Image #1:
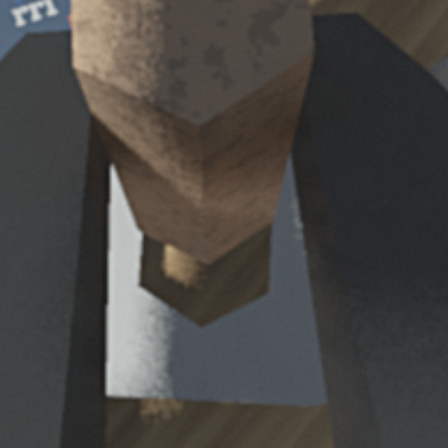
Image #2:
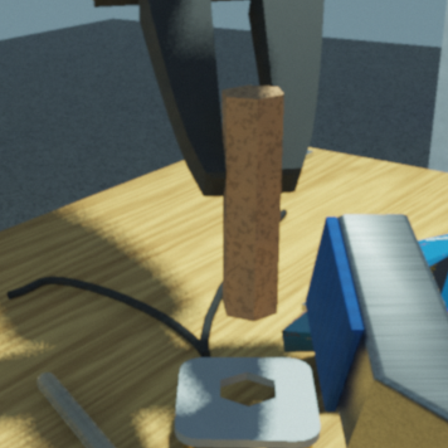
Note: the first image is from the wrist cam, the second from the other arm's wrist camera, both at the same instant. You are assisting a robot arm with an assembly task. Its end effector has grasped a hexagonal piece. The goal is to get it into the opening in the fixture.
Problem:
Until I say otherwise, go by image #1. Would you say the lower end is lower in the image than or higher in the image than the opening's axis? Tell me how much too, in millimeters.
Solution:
higher, 4 mm
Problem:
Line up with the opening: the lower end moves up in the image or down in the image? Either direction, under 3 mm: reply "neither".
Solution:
down
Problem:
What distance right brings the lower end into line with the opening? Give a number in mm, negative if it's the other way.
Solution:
0
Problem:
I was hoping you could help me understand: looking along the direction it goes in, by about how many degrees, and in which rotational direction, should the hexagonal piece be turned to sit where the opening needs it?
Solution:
7° clockwise
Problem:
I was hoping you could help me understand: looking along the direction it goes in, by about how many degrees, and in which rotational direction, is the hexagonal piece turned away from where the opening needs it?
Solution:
7° counterclockwise
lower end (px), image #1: (202, 187)
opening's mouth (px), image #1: (205, 251)
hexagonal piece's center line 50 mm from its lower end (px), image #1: (197, 98)
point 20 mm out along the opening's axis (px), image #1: (204, 233)
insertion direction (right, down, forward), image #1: [-0.02, 0.27, 0.96]
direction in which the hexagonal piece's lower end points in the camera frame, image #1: [-0.02, 0.27, 0.96]
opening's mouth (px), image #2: (247, 388)
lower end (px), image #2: (249, 308)
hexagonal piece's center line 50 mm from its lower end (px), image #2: (251, 185)
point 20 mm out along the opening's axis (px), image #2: (248, 346)
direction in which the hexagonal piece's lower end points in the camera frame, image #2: [0.04, 0.90, 0.44]
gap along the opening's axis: 39 mm
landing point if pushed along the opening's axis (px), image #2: (248, 393)
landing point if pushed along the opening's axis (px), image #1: (205, 230)
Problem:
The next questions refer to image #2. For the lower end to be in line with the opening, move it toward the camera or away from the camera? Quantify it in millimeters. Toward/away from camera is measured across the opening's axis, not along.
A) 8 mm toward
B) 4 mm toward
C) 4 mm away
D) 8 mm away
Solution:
C
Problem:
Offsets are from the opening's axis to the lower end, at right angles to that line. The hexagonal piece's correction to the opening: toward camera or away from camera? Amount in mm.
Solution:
Away from camera, 4 mm.
